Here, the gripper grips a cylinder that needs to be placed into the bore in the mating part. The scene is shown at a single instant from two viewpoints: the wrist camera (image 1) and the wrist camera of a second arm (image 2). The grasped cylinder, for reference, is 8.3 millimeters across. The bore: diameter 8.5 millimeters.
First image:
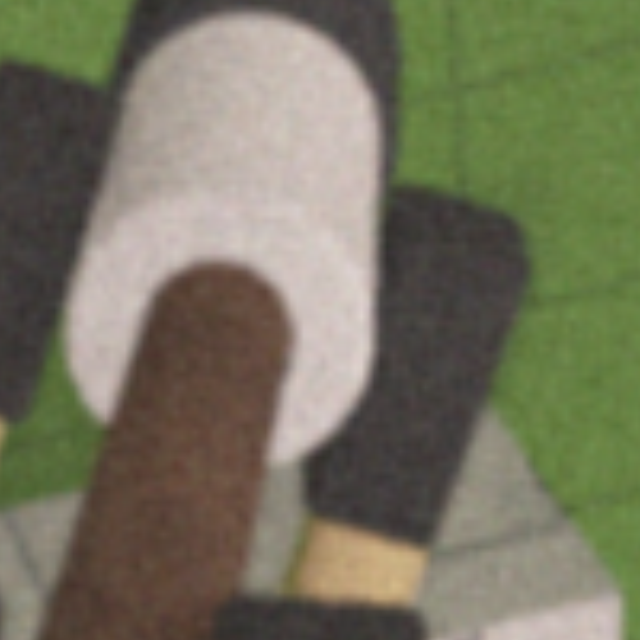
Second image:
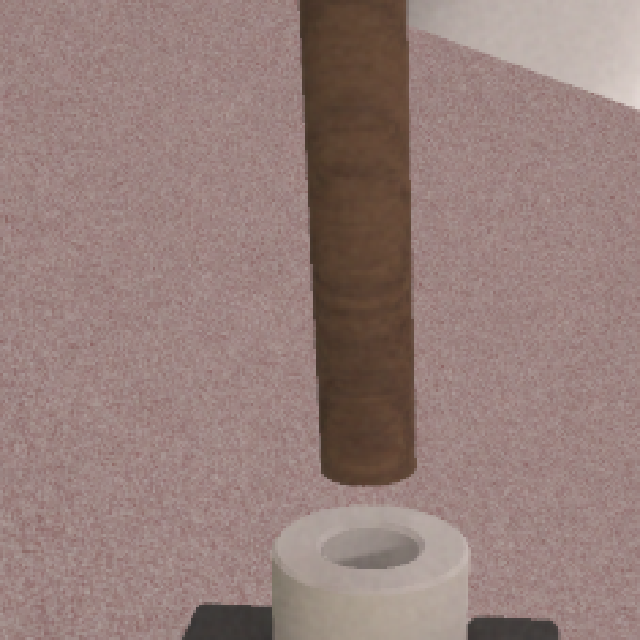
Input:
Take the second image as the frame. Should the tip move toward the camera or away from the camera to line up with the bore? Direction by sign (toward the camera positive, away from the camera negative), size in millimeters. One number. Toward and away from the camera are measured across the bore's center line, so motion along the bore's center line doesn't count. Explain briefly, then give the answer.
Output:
The second image: tip at (368, 468), bore at (370, 544)
The first image: tip at (217, 331), bore at (217, 335)
Let g be the gap along the axis, d the offset away from the second image's camera, and s the offset to the right in the second image
s ≈ -0.2 mm
In the second image it looks 6.6 mm out along the axis: 0.9 g + 0.44 d = 6.6
In the first image it looks -0.2 mm out along the axis: 0.36 g - 0.93 d + 0.07 s = -0.2
Solving: g = 6.1 mm, d = 2.6 mm
So: 2.6
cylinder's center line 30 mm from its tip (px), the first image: (159, 550)
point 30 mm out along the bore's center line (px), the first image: (182, 559)
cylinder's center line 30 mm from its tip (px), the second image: (356, 114)
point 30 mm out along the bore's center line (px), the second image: (373, 200)
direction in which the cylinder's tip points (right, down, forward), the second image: [0.04, 0.92, 0.39]
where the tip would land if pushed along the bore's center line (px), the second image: (368, 531)
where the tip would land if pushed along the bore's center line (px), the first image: (223, 292)
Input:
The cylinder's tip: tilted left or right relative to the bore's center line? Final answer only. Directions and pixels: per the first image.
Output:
right
